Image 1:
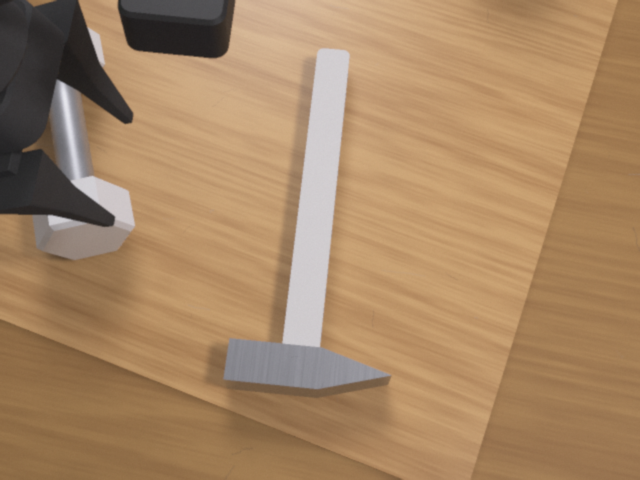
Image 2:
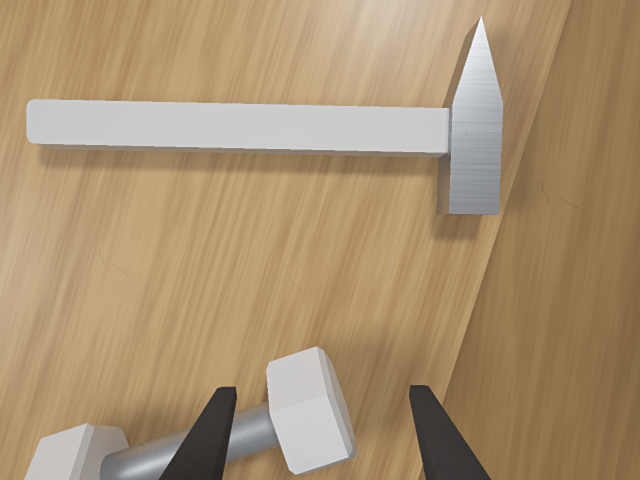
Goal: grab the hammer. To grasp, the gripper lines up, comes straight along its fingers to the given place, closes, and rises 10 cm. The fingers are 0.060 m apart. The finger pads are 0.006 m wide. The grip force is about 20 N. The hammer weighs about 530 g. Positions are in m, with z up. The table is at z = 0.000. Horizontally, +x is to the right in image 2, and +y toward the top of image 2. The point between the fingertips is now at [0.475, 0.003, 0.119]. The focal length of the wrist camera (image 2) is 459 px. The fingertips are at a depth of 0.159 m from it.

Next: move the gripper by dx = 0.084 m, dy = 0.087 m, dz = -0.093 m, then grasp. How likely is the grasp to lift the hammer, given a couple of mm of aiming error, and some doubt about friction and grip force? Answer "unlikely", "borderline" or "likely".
likely

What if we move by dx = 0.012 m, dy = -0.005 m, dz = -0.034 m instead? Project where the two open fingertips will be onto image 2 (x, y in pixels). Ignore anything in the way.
[280, 372] and [422, 371]

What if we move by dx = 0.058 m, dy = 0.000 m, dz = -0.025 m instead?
[392, 368] and [542, 367]

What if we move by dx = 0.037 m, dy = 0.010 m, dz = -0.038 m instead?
[339, 334] and [479, 333]

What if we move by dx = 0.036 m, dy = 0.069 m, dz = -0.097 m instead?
[332, 202] and [441, 201]

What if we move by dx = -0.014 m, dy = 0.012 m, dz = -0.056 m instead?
[227, 320] and [356, 319]

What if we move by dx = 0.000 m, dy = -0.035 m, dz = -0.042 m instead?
[254, 434] and [390, 433]

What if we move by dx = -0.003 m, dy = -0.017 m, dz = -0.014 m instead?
[235, 423] and [393, 421]

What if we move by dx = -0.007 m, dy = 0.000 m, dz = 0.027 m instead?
[194, 427] and [403, 425]
